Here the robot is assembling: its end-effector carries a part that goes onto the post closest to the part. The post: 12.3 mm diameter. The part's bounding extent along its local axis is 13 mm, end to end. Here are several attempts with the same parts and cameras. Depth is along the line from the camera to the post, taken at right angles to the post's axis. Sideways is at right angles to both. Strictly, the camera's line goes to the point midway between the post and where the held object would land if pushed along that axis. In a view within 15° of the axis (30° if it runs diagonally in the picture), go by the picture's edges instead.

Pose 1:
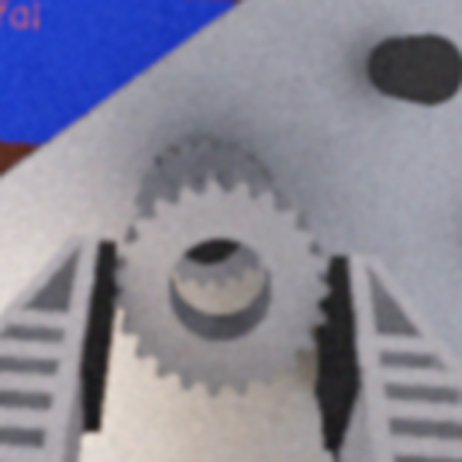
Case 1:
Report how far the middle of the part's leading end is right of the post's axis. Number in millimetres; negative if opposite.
1.9

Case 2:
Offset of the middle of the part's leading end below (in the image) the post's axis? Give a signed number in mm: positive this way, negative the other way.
0.3

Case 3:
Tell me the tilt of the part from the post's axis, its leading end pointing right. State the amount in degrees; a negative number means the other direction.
-1
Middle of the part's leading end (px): (219, 267)
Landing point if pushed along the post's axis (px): (218, 231)

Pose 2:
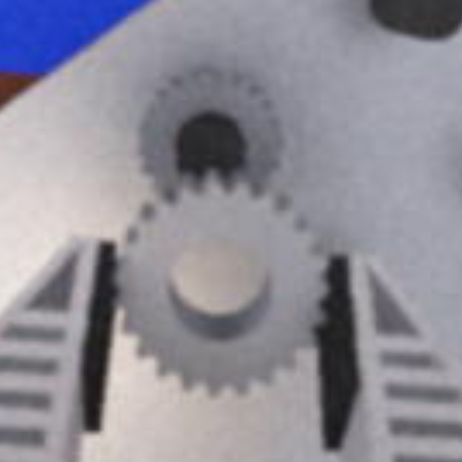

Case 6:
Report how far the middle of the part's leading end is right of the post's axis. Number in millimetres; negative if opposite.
0.8

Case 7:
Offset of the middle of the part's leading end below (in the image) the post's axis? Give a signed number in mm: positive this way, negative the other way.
9.3

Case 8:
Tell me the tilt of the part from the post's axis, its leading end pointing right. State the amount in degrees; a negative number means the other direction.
0
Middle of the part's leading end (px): (218, 266)
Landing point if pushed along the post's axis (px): (215, 214)

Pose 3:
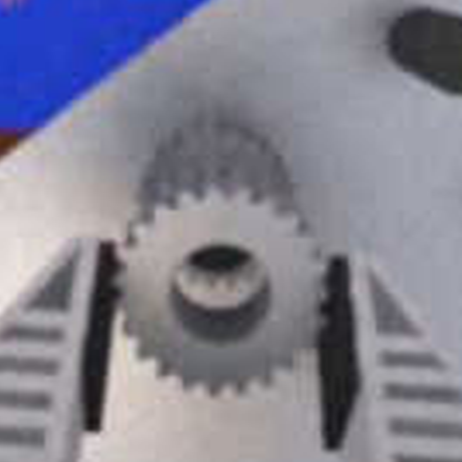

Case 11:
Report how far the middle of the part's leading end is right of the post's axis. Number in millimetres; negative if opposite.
0.0

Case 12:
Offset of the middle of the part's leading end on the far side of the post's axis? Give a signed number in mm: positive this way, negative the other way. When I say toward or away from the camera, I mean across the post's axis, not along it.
0.0

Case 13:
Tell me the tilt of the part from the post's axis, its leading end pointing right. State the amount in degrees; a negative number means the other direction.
0
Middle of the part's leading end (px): (219, 262)
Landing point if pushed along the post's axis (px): (217, 236)

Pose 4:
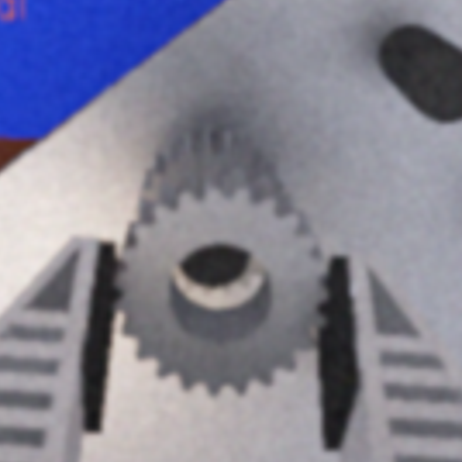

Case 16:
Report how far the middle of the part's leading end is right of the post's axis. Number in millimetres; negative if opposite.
0.8

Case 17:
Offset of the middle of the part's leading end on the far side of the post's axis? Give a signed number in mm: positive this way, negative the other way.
-6.4

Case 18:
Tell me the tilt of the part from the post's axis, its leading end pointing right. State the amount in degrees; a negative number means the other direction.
0
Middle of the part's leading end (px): (219, 262)
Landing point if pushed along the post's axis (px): (217, 215)

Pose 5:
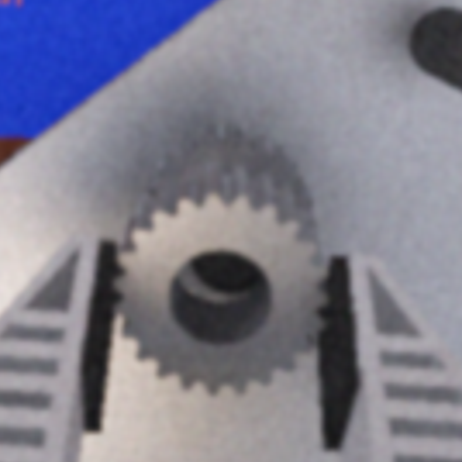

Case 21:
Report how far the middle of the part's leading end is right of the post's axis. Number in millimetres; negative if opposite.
-1.7

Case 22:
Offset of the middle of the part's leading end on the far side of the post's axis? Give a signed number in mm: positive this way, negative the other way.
-0.4

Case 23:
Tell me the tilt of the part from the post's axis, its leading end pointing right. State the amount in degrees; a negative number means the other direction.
1
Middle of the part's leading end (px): (219, 257)
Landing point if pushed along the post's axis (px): (219, 252)

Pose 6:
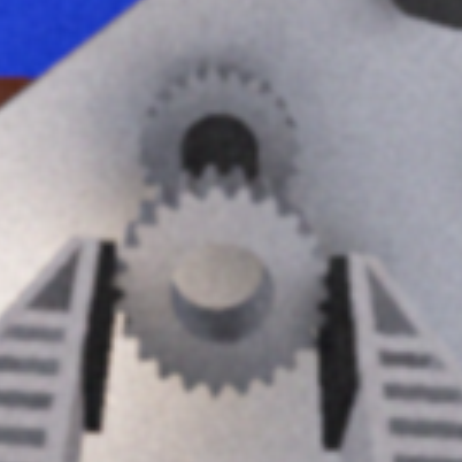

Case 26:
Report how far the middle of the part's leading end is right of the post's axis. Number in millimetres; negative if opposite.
-0.7

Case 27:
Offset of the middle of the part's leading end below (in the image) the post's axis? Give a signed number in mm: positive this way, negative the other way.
9.8

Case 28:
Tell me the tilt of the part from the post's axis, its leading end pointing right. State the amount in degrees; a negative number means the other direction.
-2
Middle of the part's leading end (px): (217, 262)
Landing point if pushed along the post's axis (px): (216, 232)

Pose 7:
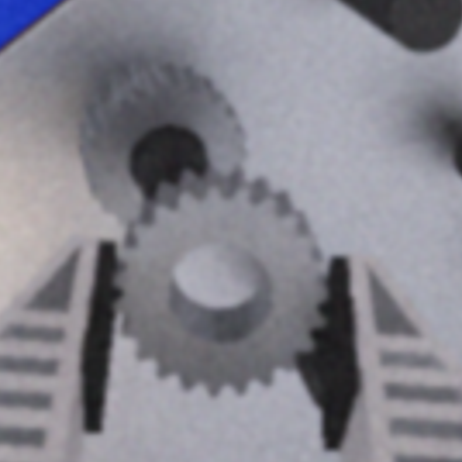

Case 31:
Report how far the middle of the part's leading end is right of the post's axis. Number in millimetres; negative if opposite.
0.7

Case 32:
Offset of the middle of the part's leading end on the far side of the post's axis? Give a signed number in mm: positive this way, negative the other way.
4.1

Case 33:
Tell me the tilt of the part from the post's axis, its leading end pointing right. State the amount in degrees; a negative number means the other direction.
7
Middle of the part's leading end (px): (219, 262)
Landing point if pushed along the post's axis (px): (200, 220)

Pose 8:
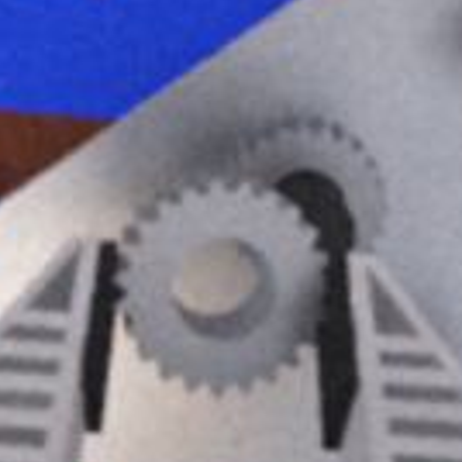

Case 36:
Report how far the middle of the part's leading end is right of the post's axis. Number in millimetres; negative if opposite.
-16.0

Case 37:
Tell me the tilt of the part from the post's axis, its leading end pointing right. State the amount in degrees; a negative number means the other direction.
-7
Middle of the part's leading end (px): (212, 266)
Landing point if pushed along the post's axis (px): (211, 244)
